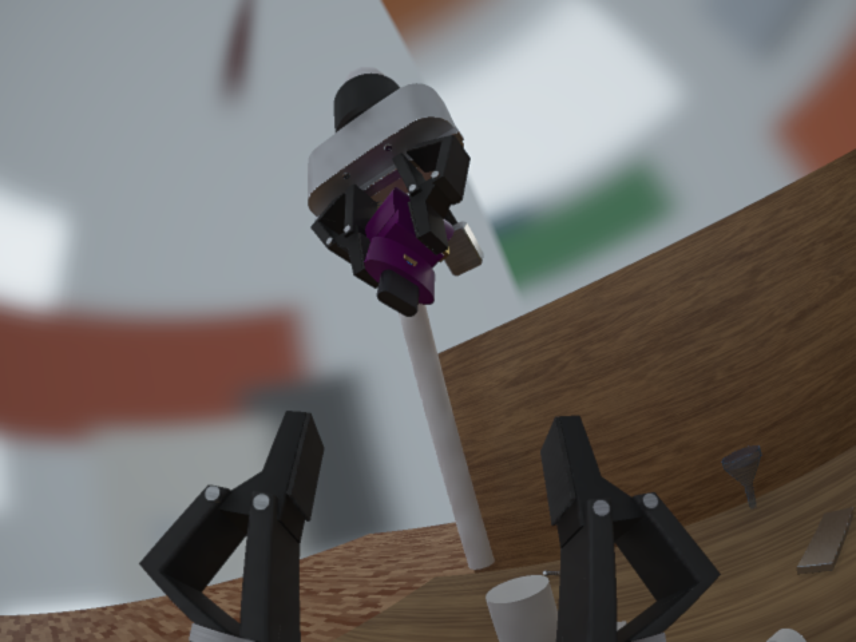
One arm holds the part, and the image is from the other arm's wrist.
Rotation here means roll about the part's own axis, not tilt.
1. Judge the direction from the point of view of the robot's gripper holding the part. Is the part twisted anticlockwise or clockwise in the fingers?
Clockwise
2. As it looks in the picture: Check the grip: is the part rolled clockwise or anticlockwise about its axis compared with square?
Anticlockwise
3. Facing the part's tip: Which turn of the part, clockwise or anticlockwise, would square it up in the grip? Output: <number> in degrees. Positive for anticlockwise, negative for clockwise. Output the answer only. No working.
-19.6
